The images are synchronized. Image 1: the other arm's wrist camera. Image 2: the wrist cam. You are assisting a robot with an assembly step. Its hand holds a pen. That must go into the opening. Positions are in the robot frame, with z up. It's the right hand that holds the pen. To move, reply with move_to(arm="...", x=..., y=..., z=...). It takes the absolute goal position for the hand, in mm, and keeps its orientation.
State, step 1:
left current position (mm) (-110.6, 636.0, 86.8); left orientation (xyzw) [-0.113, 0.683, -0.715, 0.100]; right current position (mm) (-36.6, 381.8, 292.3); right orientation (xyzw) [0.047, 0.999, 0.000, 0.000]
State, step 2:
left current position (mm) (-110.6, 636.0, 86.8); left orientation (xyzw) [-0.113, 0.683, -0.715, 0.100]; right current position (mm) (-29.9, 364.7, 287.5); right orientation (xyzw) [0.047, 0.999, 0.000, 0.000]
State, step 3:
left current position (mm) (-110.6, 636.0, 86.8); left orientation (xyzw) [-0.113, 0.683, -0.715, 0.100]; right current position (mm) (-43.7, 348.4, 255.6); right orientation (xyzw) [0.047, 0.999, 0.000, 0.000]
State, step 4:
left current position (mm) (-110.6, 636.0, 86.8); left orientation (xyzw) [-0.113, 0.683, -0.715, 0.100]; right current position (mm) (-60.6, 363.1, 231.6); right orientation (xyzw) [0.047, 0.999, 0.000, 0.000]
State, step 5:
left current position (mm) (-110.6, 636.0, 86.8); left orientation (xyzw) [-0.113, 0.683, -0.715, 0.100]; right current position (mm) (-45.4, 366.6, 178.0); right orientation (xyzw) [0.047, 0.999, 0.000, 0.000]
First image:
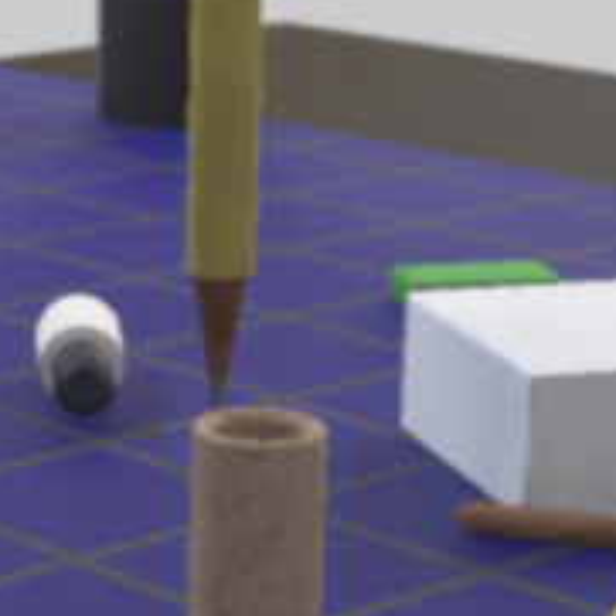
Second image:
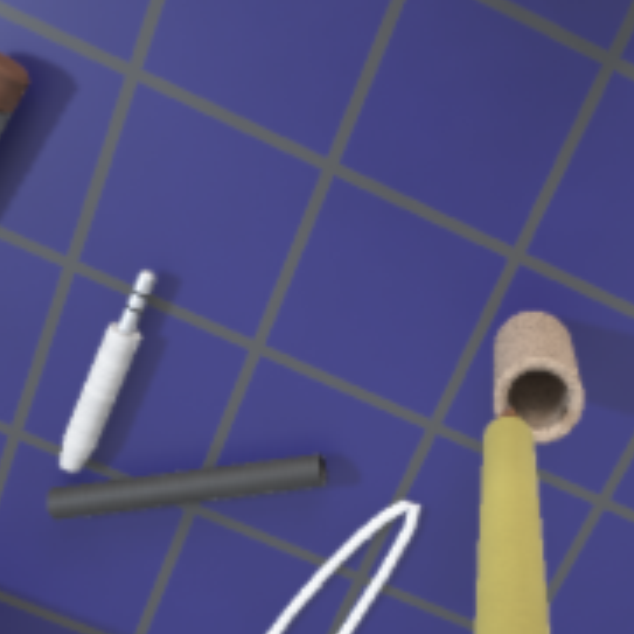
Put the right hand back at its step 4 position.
move_to(arm="right", x=-60.6, y=363.1, z=231.6)

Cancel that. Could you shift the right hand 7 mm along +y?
move_to(arm="right", x=-45.4, y=373.6, z=178.0)
